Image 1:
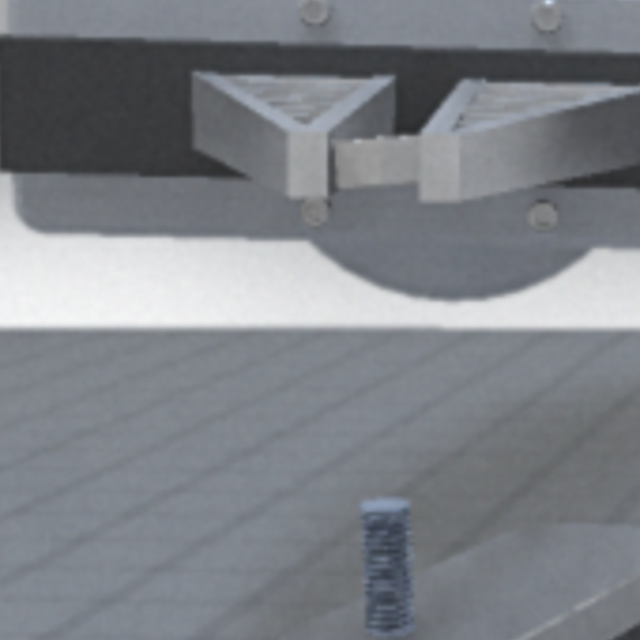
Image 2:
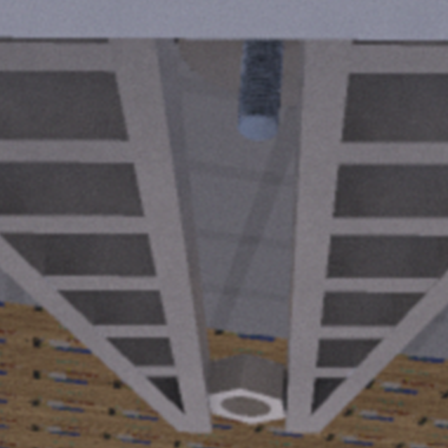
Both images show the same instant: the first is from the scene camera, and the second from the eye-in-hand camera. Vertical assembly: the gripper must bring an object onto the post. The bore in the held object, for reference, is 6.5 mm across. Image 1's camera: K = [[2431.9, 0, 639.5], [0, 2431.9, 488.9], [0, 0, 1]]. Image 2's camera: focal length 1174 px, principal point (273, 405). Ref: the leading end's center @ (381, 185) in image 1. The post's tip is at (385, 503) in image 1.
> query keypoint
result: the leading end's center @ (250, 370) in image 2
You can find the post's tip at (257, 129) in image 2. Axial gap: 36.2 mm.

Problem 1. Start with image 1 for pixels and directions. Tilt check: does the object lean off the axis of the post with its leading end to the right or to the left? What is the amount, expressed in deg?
3° right

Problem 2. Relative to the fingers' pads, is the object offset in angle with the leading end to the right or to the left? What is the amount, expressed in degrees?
6° right

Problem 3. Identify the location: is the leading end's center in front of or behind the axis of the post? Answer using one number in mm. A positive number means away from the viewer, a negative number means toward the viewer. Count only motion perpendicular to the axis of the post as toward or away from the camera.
-1.4

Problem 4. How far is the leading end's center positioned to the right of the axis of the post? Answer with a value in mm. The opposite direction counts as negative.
+0.9

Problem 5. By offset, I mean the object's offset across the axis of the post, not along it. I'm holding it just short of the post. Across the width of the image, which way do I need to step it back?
To the left.
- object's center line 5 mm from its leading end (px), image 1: (376, 139)
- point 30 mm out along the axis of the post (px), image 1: (374, 239)
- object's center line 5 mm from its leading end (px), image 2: (246, 406)
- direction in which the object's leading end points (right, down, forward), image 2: [0.11, -0.91, 0.39]
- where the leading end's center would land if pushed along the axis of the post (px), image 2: (265, 135)
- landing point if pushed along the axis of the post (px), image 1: (393, 505)

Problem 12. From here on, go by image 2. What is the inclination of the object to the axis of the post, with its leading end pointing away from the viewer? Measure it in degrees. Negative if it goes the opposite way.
+2
